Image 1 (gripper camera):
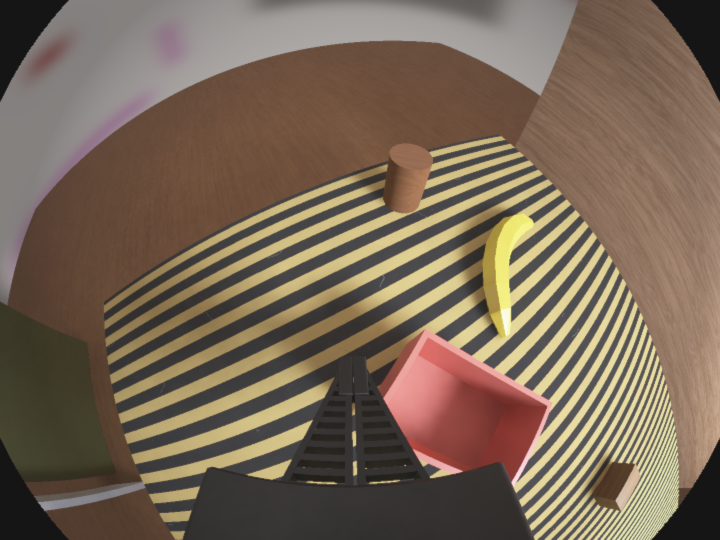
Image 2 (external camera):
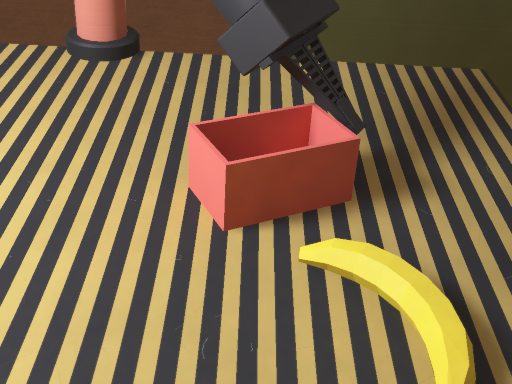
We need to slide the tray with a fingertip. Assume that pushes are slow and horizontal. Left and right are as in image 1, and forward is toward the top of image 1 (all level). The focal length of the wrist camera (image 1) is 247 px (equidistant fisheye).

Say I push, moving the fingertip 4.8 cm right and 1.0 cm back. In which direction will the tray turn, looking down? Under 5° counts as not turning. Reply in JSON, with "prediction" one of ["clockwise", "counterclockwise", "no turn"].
{"prediction": "clockwise"}
